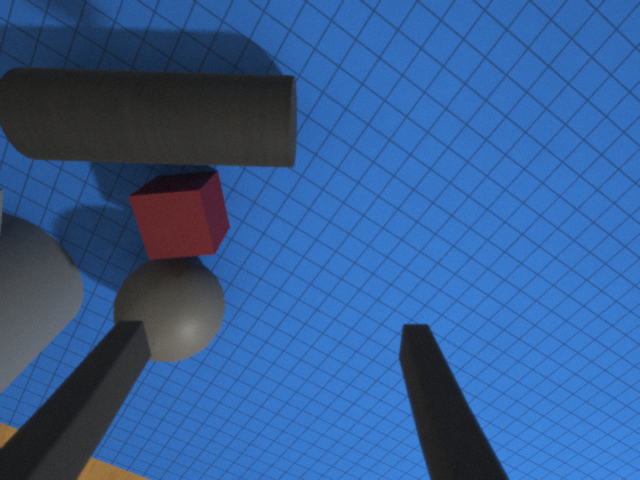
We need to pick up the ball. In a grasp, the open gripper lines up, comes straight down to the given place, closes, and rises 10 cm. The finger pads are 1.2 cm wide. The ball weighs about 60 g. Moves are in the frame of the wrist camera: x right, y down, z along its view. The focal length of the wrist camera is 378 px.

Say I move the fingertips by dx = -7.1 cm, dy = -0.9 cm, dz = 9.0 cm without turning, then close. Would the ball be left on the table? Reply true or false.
true

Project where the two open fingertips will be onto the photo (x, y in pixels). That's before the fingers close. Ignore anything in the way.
(87, 275) and (220, 276)

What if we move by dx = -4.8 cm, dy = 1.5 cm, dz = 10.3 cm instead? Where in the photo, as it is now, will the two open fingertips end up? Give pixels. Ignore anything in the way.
(145, 317) and (270, 318)

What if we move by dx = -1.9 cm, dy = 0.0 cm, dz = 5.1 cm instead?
(159, 305) and (326, 307)

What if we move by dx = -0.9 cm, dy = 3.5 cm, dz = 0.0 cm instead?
(115, 471) and (367, 475)

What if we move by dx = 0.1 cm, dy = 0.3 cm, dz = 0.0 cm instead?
(153, 351) and (406, 354)

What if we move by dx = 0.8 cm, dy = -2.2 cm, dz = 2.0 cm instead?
(201, 254) and (412, 256)

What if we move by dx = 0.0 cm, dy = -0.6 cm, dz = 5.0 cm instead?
(204, 291) and (373, 292)

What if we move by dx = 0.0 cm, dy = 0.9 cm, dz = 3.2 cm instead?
(188, 342) and (381, 344)

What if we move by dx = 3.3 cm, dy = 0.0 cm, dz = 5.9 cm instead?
(290, 302) and (449, 304)
